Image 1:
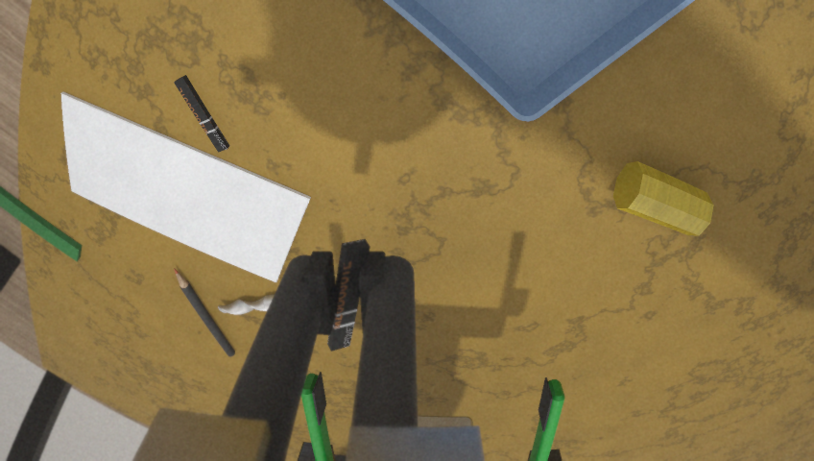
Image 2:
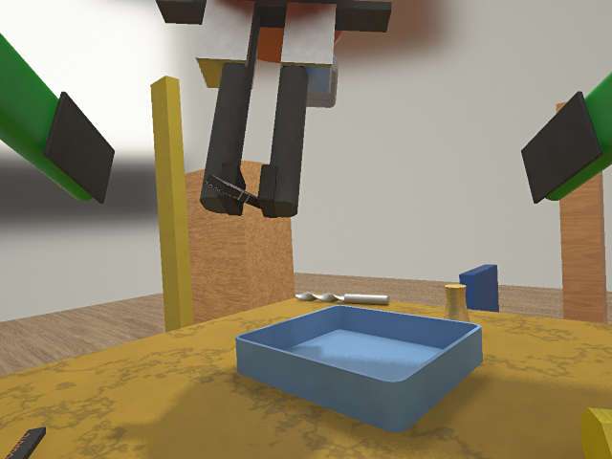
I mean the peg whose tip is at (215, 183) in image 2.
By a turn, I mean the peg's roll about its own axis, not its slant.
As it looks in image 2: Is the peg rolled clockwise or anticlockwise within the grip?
Clockwise

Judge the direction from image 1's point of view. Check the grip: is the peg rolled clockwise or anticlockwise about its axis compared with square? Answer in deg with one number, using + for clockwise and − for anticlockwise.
-29

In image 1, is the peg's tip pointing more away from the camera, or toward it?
Away

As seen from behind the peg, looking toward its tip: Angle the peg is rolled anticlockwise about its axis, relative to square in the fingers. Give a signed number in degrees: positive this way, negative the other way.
29

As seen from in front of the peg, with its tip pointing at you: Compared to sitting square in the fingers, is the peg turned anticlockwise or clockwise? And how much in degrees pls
Clockwise, 29 degrees
